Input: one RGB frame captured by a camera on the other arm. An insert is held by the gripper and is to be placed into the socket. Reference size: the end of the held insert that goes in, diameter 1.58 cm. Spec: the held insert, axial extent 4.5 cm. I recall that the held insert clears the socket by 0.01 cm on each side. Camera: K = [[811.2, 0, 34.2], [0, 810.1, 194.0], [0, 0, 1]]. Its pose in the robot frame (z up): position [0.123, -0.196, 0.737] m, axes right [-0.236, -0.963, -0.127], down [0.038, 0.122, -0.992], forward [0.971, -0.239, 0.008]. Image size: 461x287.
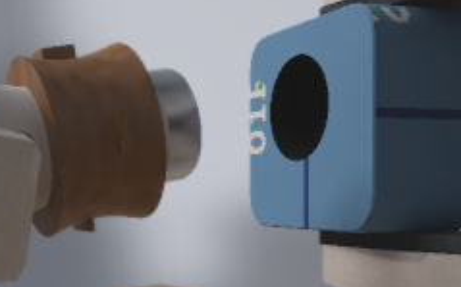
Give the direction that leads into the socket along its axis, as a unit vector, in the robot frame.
[0.00, -0.99, -0.12]
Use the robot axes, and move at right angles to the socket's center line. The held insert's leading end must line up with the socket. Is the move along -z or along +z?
+z
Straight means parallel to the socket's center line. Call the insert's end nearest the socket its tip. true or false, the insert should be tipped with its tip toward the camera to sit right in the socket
true
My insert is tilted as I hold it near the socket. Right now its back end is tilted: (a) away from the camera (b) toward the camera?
b
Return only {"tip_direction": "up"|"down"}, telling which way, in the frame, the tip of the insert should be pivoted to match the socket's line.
{"tip_direction": "down"}
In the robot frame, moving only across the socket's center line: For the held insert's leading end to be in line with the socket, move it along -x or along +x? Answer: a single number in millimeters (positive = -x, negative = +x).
-3.5
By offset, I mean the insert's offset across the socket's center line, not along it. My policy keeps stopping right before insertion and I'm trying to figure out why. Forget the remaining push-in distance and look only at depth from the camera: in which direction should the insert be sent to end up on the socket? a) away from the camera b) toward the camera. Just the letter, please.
a
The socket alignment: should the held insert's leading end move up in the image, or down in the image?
Up
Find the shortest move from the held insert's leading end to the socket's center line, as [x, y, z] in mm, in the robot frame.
[3.5, -0.4, 3.2]
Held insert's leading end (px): [175, 123]
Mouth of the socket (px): [297, 108]
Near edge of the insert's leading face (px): [201, 124]
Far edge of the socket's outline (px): [270, 107]
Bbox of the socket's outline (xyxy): [270, 54, 328, 161]
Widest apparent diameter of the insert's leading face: 107 px
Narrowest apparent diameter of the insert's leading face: 47 px
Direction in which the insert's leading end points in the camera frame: [0.95, -0.18, 0.26]
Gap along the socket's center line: 21.2 mm
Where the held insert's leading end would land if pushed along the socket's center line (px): [311, 126]
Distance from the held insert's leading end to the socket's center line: 4.7 mm
